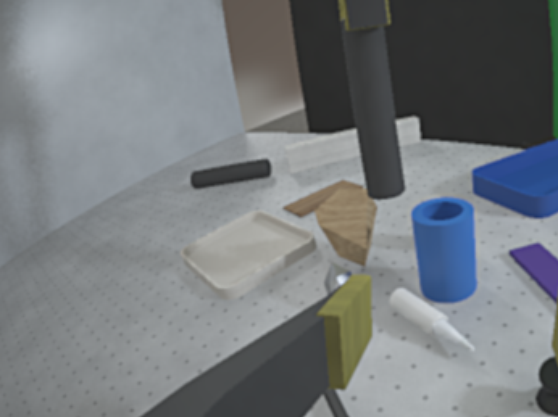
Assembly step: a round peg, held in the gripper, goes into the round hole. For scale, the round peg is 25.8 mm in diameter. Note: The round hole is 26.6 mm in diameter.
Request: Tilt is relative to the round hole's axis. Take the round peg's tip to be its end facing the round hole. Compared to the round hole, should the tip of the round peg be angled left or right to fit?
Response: Left.

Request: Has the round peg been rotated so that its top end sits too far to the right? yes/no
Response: no

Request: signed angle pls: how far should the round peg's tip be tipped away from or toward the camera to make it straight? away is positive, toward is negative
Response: +8°

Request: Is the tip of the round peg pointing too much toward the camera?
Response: Yes

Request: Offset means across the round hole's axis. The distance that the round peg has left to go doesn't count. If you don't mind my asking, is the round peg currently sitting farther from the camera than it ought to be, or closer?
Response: farther

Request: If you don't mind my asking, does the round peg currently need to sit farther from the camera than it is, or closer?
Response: closer

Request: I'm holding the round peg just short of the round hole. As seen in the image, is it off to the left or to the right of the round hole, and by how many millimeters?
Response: To the left, 34.2 mm

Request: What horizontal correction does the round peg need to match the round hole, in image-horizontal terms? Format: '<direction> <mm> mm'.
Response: right 34.2 mm

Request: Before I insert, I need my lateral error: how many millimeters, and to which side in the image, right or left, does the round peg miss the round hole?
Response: 34.2 mm, left
